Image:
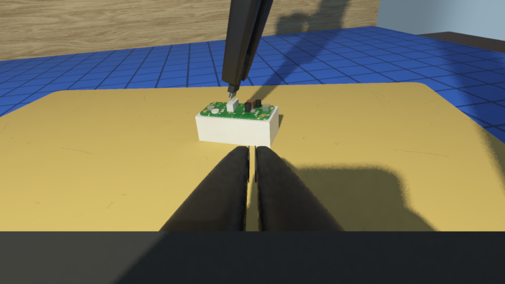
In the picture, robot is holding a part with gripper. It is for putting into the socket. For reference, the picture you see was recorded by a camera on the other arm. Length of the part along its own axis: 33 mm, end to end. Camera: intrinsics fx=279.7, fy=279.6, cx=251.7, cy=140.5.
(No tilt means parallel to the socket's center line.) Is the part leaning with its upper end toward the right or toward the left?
Its upper end is leaning toward the right.
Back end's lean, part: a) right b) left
a
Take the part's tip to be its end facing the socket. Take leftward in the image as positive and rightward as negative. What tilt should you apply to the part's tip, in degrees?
-18.4°
